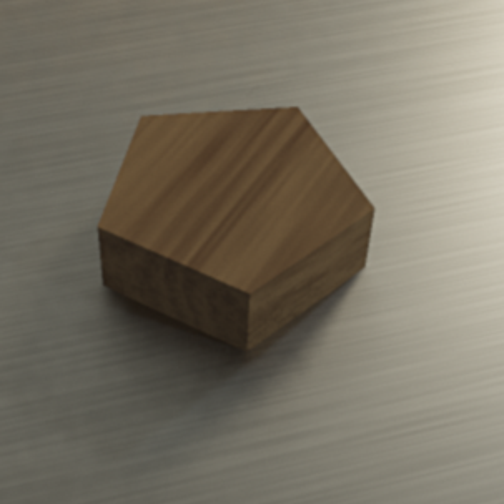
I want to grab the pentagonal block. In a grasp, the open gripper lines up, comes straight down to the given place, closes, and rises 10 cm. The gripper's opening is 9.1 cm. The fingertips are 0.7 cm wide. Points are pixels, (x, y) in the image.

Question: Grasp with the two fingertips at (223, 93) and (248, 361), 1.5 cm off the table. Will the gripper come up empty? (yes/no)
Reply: no
